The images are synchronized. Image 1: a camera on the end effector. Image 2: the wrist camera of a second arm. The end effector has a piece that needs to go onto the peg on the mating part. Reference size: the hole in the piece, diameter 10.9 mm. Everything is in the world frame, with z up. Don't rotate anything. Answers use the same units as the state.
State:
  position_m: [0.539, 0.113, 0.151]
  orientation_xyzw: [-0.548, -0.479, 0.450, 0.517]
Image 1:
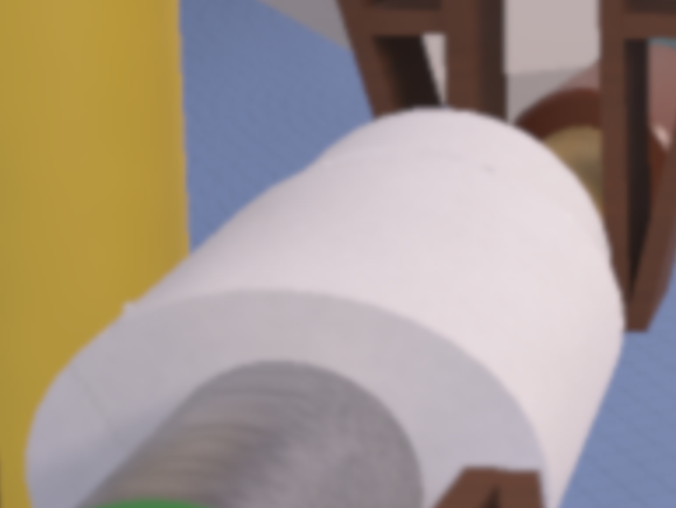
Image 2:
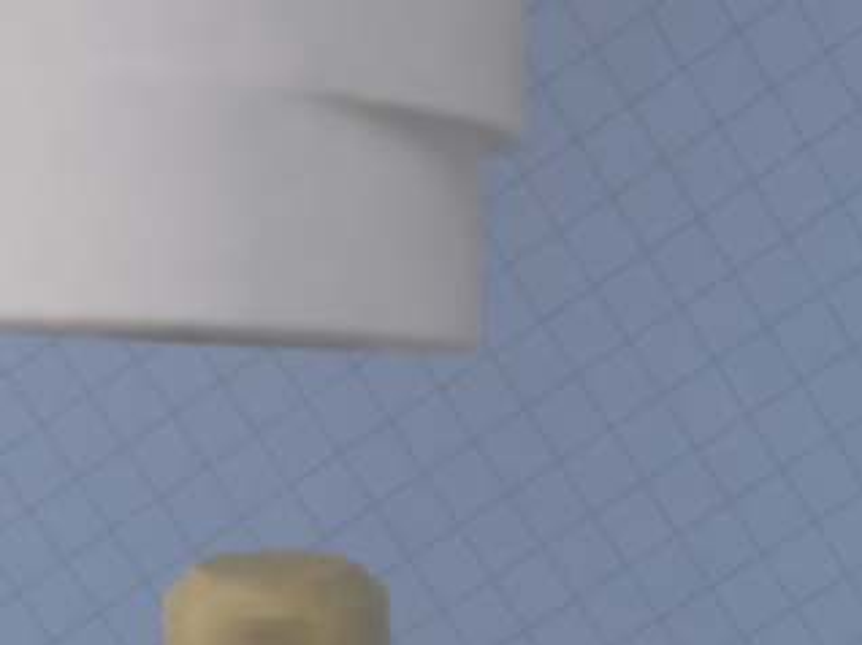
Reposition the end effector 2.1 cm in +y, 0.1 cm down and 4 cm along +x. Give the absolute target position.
[0.579, 0.134, 0.150]

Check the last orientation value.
[-0.548, -0.479, 0.450, 0.517]
